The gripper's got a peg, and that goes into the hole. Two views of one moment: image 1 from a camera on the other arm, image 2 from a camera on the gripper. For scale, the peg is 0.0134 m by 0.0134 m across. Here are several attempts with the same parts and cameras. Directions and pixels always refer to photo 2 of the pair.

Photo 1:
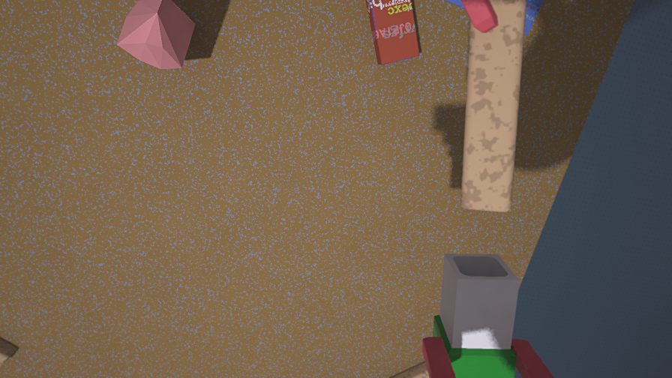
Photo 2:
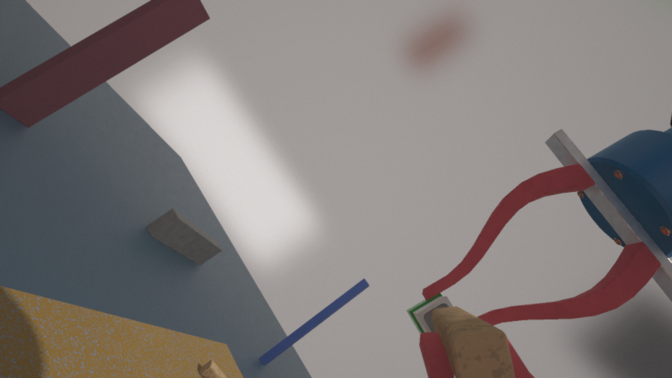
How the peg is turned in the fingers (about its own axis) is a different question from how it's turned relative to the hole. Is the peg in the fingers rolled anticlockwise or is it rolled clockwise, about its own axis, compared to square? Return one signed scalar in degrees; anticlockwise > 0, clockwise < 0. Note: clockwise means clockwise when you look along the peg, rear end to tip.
9

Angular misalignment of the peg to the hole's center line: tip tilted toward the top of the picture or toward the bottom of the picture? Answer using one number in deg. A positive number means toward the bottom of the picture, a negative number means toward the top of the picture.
-3
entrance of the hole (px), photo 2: (441, 321)

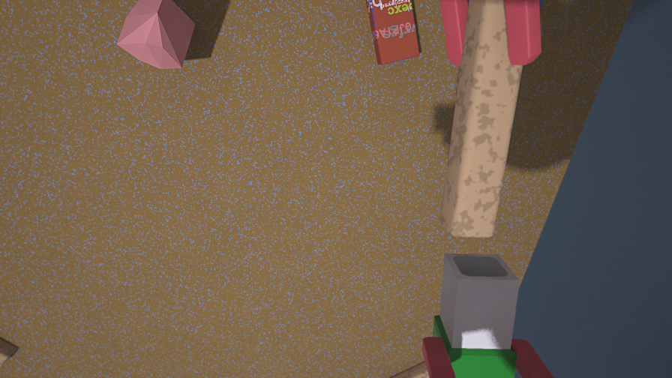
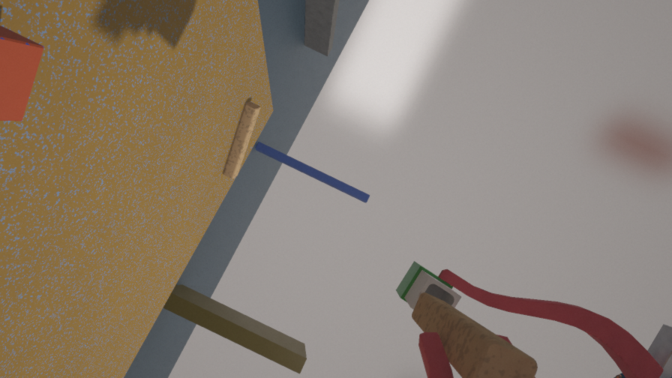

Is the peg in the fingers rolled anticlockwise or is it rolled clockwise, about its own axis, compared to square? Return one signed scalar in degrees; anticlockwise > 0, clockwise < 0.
-23

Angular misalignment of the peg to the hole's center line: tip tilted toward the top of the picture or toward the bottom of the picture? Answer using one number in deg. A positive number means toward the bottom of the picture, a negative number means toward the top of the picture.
3
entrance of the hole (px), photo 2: (436, 302)

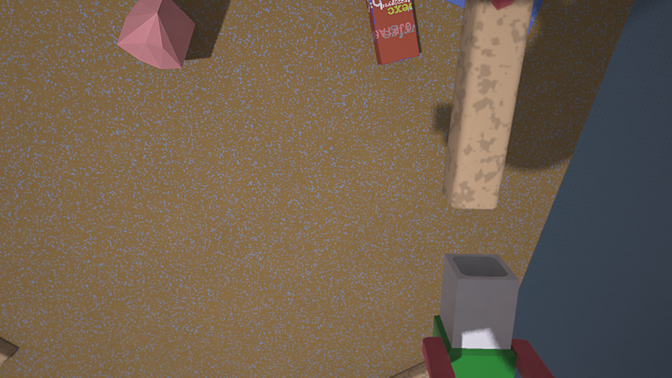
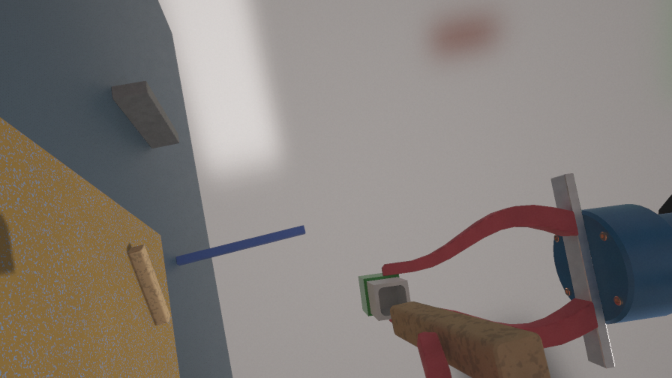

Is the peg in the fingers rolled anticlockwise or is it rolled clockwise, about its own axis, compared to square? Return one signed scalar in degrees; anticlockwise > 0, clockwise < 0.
12

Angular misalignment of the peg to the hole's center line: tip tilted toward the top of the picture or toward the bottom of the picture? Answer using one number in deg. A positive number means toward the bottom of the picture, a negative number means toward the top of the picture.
2
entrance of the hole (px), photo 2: (393, 300)

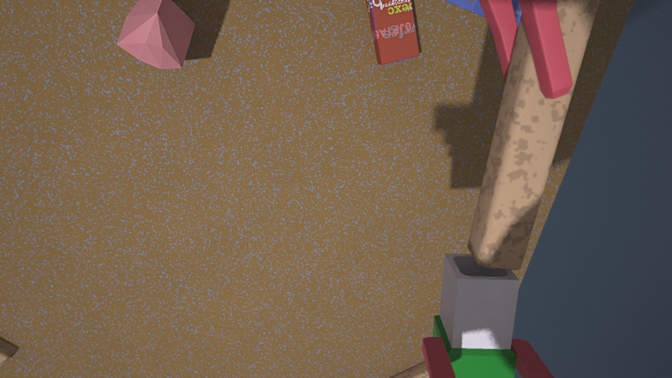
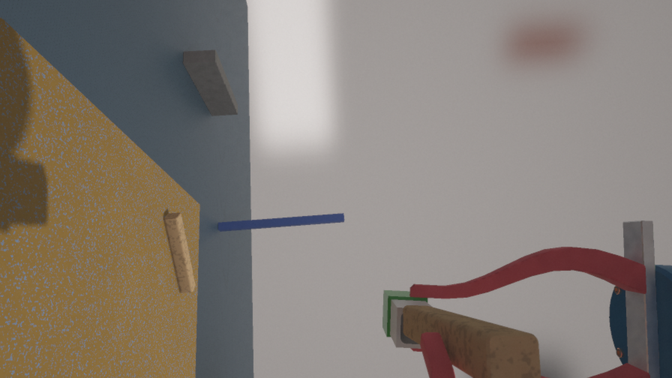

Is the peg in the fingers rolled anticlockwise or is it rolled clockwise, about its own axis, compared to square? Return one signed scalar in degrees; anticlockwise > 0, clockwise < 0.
0

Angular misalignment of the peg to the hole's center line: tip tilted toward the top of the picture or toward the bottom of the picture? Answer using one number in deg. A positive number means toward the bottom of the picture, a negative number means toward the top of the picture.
5
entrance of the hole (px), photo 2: (416, 328)

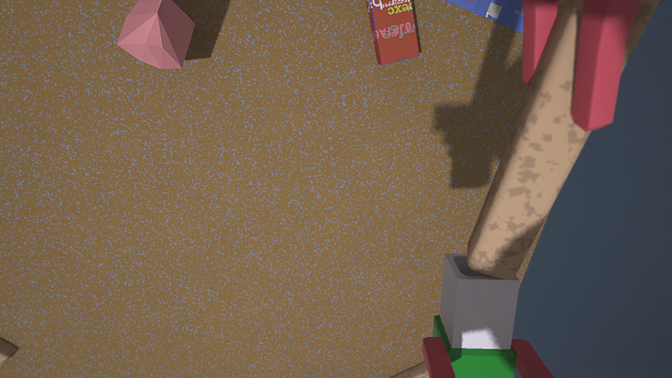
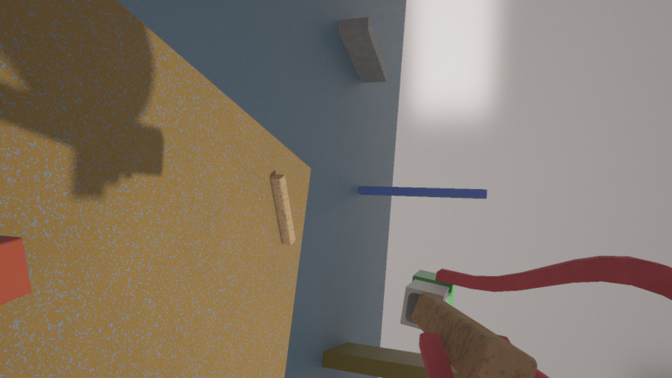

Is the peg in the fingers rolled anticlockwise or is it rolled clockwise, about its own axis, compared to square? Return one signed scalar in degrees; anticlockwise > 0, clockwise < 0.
-22

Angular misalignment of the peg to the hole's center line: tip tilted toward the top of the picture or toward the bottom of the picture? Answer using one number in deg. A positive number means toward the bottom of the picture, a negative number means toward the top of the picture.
3
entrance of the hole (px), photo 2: (421, 310)

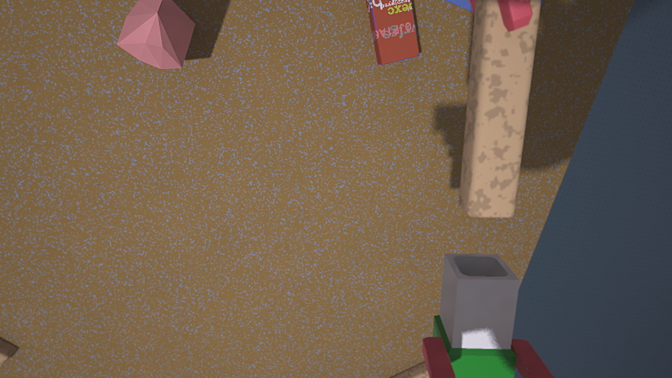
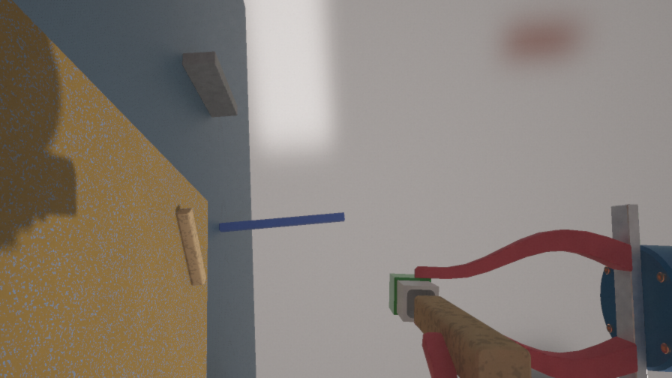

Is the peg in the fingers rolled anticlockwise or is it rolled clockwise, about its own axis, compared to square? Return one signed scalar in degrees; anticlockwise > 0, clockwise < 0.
0

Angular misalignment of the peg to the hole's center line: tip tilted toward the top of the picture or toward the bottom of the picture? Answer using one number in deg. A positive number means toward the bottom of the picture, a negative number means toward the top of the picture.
0
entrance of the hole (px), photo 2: (421, 304)
